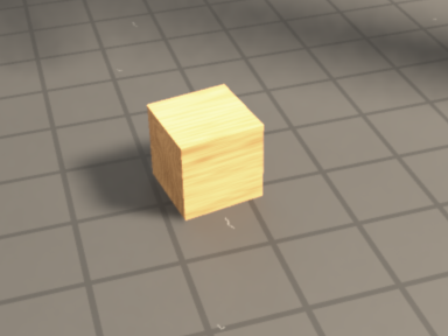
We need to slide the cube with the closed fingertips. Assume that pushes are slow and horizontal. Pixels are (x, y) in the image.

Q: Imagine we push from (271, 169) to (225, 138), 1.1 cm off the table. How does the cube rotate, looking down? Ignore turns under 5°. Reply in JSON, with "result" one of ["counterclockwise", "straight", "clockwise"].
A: {"result": "counterclockwise"}

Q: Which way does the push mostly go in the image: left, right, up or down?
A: left
